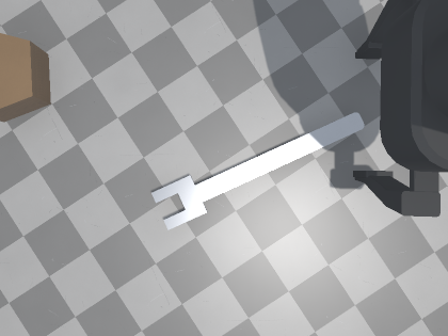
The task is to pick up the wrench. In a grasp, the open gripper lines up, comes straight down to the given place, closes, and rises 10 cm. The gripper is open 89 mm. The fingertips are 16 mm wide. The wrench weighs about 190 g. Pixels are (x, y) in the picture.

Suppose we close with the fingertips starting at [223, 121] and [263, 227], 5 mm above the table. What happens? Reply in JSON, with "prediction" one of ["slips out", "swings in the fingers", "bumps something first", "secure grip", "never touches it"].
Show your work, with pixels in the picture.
Way in: clear.
The fingers overlap it by 4 mm from their tips.
Width at the pads: 15 mm
Once gripped, the pads press on it head-on.
Weight: about 190 g
Center of mass: [251, 169], 7 mm horizontally from the middle of where it's gripped
The pads can hold that.
Answer: {"prediction": "secure grip"}
